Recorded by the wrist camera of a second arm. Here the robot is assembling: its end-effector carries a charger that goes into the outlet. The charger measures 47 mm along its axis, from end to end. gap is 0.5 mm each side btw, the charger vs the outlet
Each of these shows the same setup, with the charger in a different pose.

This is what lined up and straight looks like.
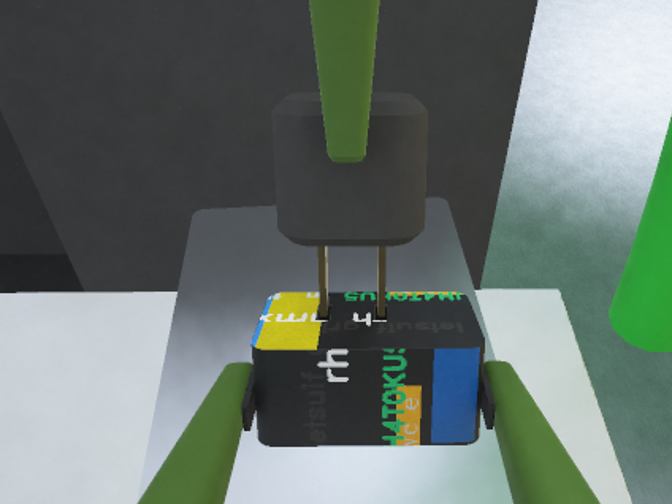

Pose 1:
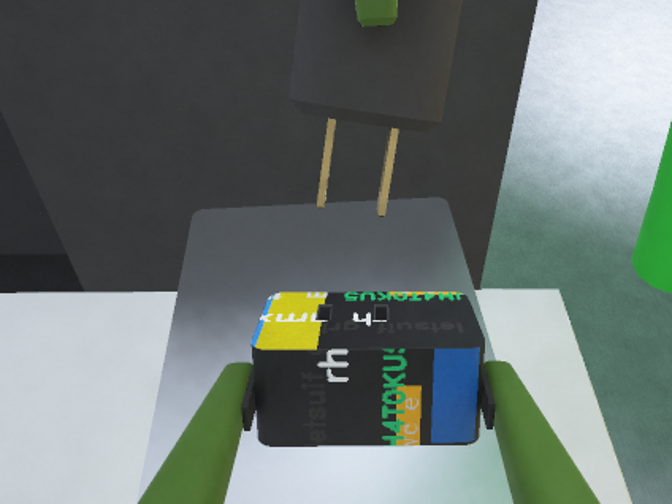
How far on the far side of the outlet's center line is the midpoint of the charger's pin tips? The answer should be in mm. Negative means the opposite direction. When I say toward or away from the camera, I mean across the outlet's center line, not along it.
0.2
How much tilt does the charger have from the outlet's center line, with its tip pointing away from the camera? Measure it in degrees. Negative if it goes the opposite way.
-3.5
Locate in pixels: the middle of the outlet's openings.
(353, 312)
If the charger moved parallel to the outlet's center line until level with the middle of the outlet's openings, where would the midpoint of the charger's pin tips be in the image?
(351, 311)
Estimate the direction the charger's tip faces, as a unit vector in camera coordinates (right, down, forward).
[-0.15, 0.96, 0.23]

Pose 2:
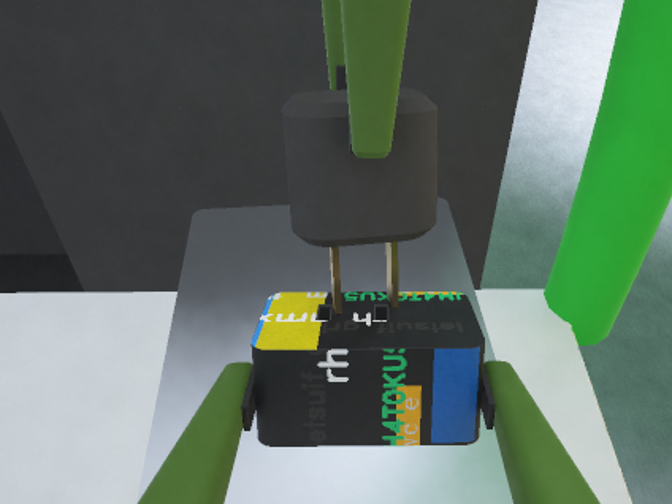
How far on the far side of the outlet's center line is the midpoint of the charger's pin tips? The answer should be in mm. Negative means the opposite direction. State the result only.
2.0
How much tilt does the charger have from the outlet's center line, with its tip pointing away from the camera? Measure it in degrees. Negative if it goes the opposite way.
1.9
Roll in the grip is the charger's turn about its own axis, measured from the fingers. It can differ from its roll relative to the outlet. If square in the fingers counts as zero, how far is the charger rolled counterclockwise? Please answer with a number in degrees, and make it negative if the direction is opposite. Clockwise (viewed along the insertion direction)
-0.1
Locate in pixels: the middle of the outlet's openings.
(353, 312)
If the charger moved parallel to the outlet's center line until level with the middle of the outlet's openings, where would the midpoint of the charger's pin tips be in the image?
(365, 308)
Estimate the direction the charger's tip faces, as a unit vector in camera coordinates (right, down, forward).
[0.03, 0.94, 0.33]

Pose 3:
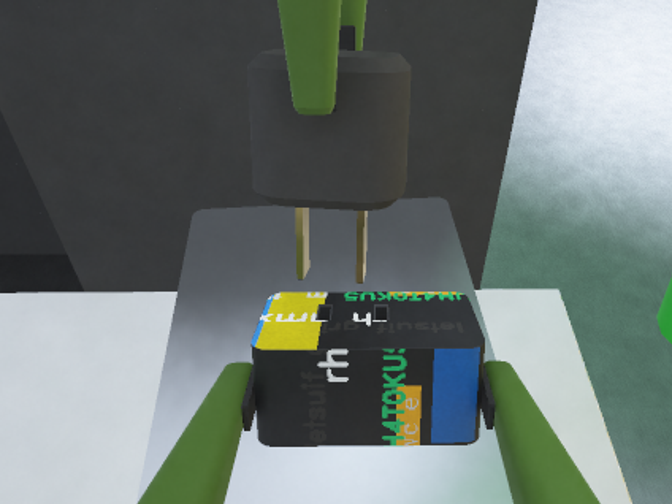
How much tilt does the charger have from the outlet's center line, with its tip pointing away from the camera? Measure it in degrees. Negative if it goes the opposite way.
2.5
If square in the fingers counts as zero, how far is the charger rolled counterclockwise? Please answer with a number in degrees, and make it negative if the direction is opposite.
0.0
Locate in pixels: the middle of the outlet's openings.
(353, 312)
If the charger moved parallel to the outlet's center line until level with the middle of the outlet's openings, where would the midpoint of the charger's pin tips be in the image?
(332, 312)
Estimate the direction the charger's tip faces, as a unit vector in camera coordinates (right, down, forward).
[-0.03, 0.94, 0.34]

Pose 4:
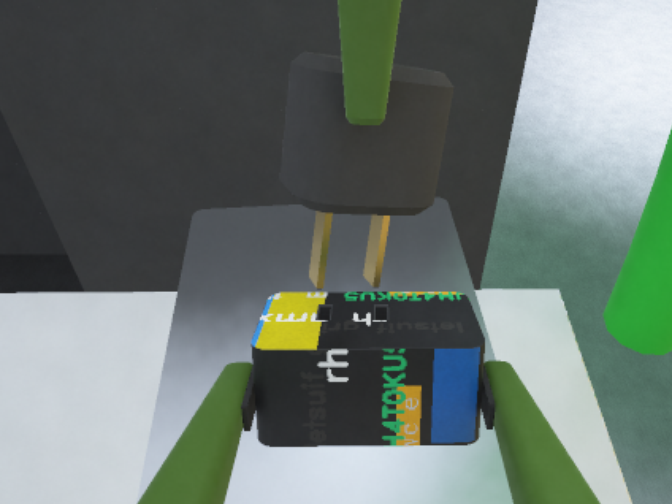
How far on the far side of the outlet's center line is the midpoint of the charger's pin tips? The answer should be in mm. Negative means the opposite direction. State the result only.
-0.5
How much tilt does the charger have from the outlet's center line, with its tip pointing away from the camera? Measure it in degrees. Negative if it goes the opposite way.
-0.1
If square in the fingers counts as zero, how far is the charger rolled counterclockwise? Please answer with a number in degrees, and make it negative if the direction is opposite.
20.3
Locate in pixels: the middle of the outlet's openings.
(353, 312)
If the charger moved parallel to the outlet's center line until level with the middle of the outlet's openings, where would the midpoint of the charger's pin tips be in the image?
(344, 313)
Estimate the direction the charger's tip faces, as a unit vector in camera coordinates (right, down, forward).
[-0.14, 0.95, 0.29]

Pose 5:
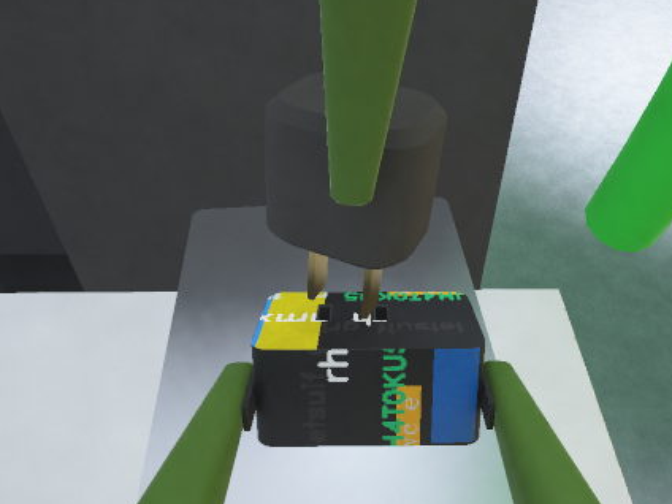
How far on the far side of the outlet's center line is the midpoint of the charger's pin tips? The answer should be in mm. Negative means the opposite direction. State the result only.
-0.9
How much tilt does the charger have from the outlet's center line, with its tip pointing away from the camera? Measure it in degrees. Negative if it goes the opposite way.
16.0
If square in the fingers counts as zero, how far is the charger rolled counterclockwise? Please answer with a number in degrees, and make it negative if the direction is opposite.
-23.1
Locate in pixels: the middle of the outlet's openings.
(353, 312)
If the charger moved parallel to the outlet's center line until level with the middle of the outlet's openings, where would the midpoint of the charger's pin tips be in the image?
(342, 314)
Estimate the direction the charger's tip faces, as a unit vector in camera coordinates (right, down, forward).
[-0.10, 0.84, 0.54]

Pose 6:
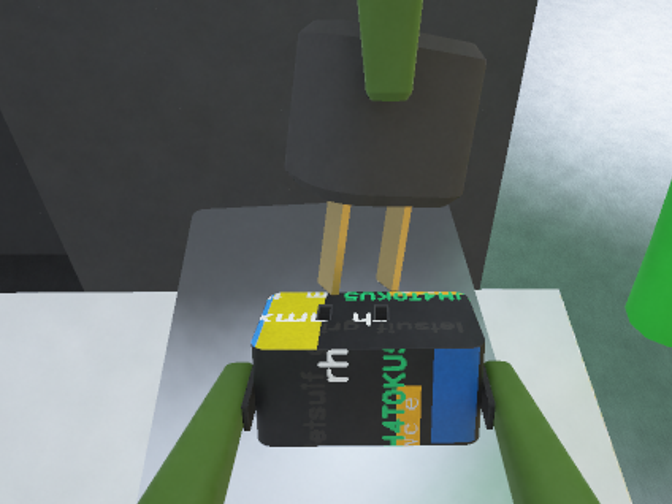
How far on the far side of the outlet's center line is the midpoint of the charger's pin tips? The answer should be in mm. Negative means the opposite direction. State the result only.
-15.7
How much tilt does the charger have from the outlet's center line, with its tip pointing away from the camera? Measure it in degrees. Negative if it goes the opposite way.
-2.4
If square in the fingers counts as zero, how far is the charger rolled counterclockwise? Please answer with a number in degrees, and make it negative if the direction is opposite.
27.5
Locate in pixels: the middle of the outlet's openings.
(353, 312)
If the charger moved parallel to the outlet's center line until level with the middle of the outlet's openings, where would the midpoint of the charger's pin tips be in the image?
(358, 346)
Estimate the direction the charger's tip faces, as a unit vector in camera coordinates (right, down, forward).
[-0.14, 0.96, 0.25]

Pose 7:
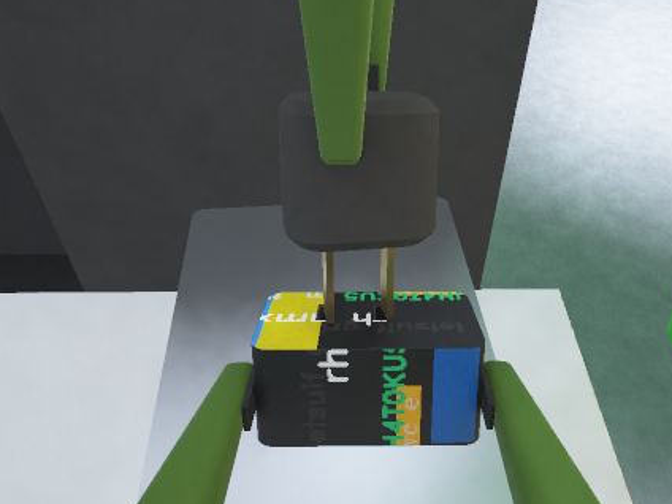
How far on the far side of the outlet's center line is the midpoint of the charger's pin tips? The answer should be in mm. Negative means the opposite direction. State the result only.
-3.1
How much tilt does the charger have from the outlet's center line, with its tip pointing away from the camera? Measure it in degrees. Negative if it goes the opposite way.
0.0
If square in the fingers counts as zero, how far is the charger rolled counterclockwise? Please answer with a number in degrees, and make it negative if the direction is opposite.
17.2
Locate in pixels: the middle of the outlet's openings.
(353, 312)
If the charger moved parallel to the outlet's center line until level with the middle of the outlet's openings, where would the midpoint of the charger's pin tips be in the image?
(358, 318)
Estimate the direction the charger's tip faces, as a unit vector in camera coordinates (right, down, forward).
[0.00, 0.95, 0.30]
